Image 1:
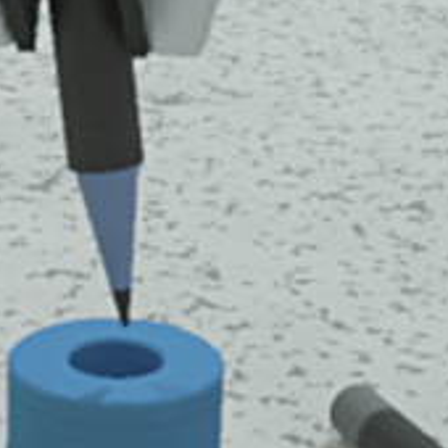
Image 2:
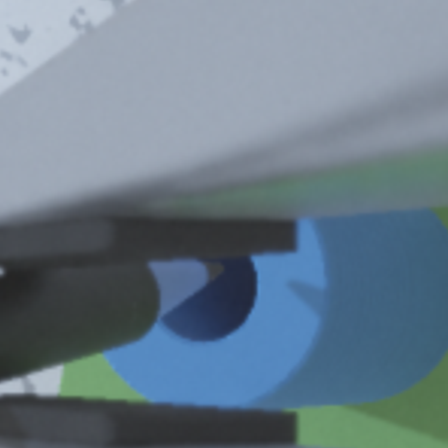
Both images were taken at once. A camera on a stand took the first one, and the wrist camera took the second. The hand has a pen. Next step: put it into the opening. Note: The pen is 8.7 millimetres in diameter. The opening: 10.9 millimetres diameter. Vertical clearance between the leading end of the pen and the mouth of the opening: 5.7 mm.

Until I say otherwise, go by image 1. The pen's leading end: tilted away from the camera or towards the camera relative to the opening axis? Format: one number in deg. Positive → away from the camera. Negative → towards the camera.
-6
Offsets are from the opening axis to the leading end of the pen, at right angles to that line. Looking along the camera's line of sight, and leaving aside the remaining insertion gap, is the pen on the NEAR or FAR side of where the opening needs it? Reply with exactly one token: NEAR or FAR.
NEAR
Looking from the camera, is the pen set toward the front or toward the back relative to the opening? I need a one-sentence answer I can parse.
It is set toward the front.
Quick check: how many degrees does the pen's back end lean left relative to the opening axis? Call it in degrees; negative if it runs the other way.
+8
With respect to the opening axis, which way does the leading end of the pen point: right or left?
Right
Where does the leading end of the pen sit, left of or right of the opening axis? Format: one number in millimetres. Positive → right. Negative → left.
+1.0
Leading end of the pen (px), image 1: (125, 326)
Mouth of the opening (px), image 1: (116, 357)
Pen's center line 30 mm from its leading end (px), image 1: (94, 63)
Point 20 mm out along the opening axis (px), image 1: (120, 192)
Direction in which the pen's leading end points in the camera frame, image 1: [0.12, 0.97, 0.22]
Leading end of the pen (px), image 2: (219, 268)
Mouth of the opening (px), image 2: (201, 285)
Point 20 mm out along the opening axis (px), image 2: (109, 281)
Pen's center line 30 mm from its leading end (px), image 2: (45, 315)
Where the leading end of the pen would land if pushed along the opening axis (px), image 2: (243, 270)
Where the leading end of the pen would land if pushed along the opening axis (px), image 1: (124, 373)
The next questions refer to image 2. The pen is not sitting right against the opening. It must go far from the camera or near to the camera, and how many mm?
Far from the camera, by 4.1 mm.
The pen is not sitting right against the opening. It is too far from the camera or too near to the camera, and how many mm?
Too near to the camera, by 4.1 mm.
